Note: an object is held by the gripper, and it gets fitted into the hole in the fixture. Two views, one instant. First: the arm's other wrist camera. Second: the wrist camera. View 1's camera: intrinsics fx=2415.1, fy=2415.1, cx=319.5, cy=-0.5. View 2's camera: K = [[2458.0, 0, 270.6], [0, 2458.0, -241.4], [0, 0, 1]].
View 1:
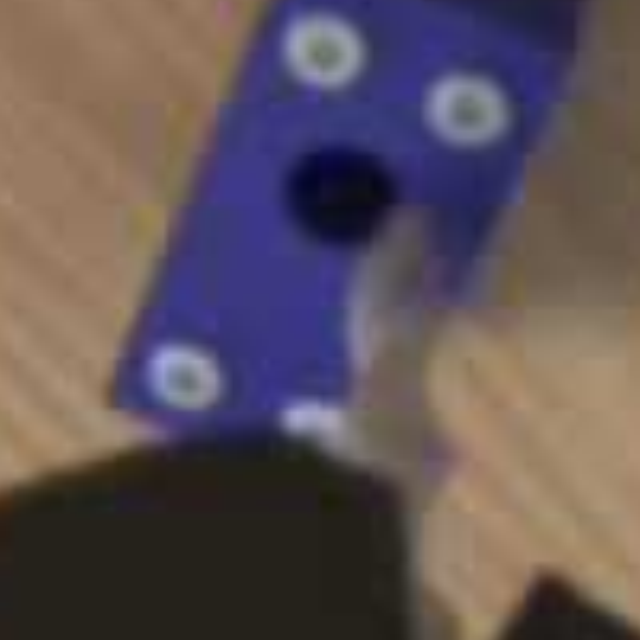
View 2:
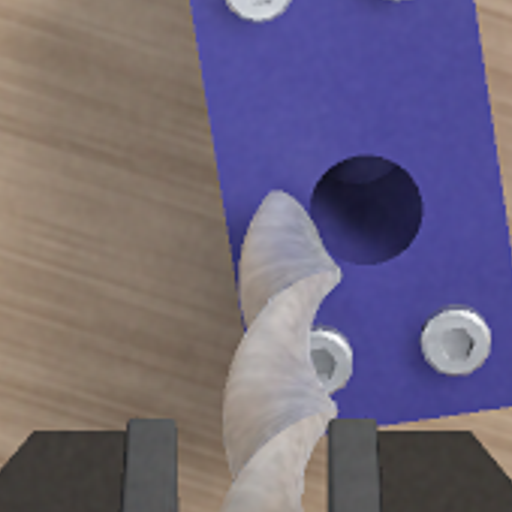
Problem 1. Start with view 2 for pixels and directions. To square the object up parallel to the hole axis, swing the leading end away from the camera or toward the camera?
Away
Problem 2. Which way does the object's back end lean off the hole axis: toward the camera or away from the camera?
Away
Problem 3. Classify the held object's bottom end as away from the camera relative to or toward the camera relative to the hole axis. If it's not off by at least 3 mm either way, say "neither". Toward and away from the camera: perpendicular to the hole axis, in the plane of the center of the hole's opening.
neither
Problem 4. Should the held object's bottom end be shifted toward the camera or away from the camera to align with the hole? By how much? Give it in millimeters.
Toward, 0.2 mm
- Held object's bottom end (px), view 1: (408, 251)
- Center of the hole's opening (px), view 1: (342, 197)
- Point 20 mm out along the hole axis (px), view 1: (286, 376)
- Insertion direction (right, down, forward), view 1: [0.16, -0.42, 0.89]
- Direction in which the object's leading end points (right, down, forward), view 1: [0.06, -0.33, 0.94]
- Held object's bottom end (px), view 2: (293, 232)
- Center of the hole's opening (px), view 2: (366, 210)
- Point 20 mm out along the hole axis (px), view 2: (379, 316)
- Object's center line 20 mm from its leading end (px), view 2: (282, 388)
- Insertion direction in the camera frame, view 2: [0.00, -0.13, 0.99]
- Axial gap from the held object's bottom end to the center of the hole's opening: 2.8 mm
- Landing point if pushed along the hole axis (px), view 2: (293, 219)
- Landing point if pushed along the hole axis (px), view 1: (414, 229)
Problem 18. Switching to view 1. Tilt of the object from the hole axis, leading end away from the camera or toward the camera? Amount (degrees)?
Away, 7°
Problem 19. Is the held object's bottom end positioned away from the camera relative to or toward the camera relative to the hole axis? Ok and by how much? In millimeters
Away, 0.8 mm
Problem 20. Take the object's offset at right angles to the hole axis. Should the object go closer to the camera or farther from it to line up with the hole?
Closer
